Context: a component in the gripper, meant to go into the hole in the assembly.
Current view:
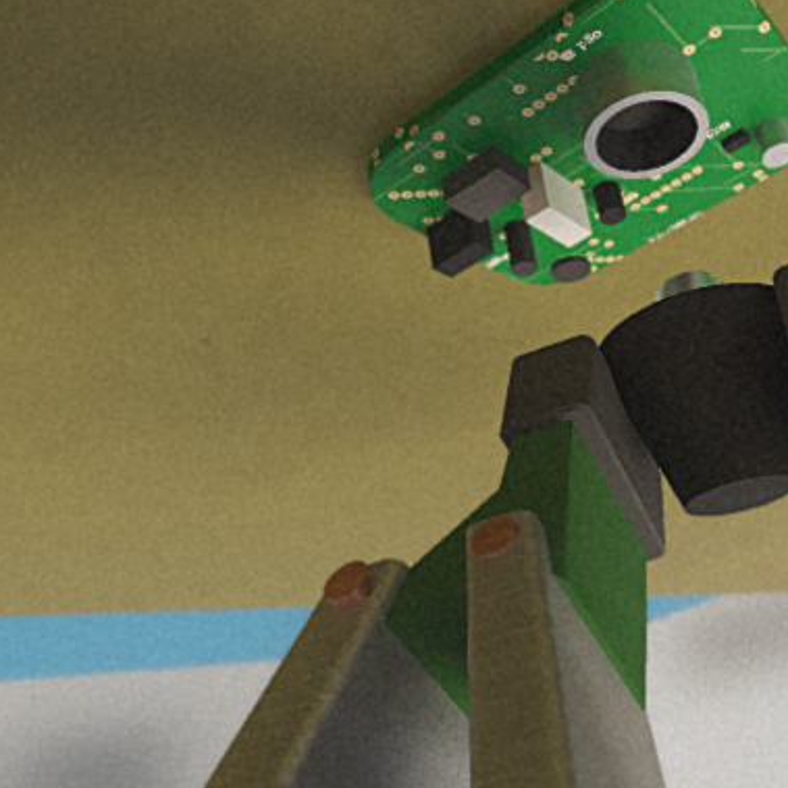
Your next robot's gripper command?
It's lined up and straight, so push it straight in.
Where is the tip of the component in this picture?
(687, 287)
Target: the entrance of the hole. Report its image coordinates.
(647, 137)
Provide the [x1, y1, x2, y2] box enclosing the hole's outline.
[595, 99, 697, 172]
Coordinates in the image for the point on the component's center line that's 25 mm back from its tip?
(734, 467)
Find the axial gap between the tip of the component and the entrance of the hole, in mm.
24.5 mm
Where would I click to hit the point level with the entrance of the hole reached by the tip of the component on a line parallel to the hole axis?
(647, 136)
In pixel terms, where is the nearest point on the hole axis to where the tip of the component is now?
(686, 288)
